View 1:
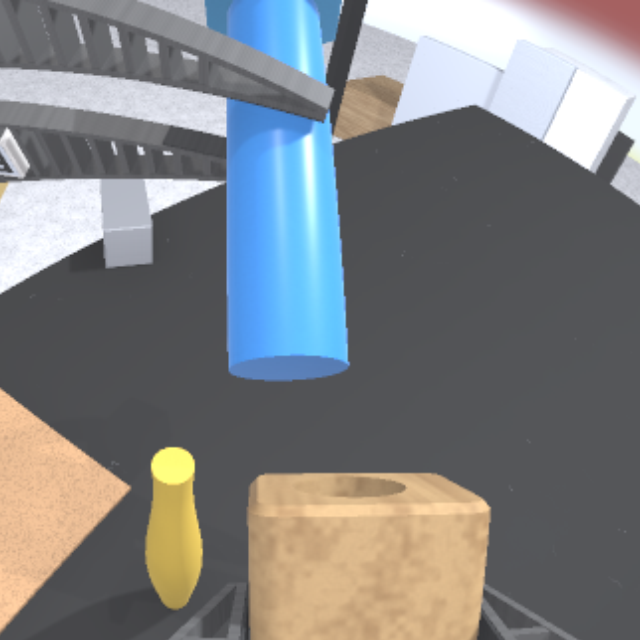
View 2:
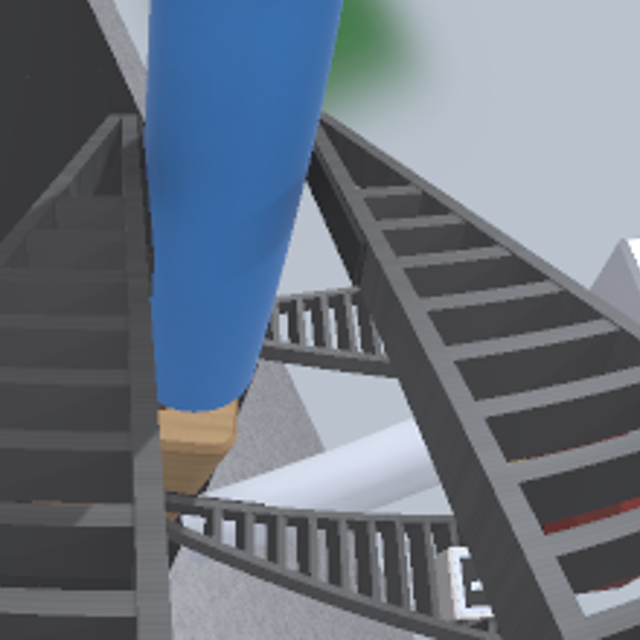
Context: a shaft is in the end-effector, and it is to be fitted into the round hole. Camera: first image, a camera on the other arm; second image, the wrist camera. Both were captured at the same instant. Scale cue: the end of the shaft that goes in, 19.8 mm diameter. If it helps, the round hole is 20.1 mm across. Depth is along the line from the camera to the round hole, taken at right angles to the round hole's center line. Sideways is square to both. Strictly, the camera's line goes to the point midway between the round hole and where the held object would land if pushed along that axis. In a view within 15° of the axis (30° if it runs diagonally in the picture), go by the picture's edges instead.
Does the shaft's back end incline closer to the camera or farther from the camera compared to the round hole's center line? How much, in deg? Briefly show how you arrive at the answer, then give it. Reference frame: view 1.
If it were straight, the shaft would be seen about 91° from end-on
It's seen about 102° from end-on
Its back end leans 102 - 91 = 11° farther from the camera, so its tip points closer to the camera
Answer: 11° farther
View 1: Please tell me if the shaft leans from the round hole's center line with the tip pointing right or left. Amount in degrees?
3° right
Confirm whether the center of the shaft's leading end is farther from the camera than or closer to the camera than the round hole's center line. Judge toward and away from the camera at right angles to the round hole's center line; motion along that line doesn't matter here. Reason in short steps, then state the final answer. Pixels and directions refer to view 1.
View 1: tip at [288, 369], round hole at [349, 485]
View 2: tip at [194, 359], round hole at [152, 364]
Let g be the gap along the axis, d the offset away from view 1's camera, and s the offset to the right in view 1
s ≈ -10.4 mm
In view 1 it looks 19.0 mm out along the axis: 0.98 g + 0.18 d + 0.01 s = 19.0
In view 2 it looks 5.9 mm across the axis (right is positive): -0.97 d - 0.22 s = 5.9
Solving: g = 20.2 mm, d = -3.7 mm
Answer: Closer
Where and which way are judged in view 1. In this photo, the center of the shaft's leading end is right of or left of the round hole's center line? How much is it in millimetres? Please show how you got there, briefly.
Tip at [288, 369], round hole at [349, 485]
Gap along the axis ≈ 20.1 mm
Pushed straight in, it lands at [288, 489]
Its miss has a component of 60.7 px left
Scale that way ≈ 5.82 px/mm
Offset = 60.7 / 5.82 = 10.4 mm
Answer: 10.4 mm left
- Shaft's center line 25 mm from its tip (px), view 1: [282, 232]
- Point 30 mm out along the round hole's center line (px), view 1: [350, 312]
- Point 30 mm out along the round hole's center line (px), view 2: [195, 271]
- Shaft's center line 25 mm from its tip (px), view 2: [209, 270]
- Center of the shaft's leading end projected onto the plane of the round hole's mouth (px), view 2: [164, 414]
